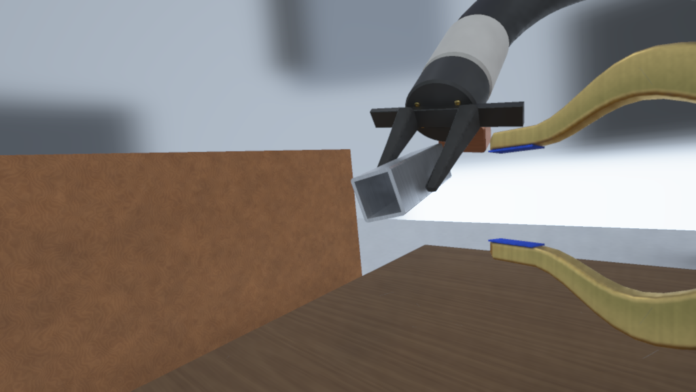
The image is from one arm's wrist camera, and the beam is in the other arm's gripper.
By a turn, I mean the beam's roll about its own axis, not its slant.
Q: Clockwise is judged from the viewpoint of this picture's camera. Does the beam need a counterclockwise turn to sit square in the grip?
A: no

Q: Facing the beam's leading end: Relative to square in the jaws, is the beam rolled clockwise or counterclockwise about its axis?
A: counterclockwise

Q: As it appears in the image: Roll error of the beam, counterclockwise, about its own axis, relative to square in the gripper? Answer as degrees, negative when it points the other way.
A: 19

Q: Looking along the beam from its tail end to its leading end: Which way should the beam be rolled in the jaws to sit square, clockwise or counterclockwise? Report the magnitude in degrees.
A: 19° counterclockwise
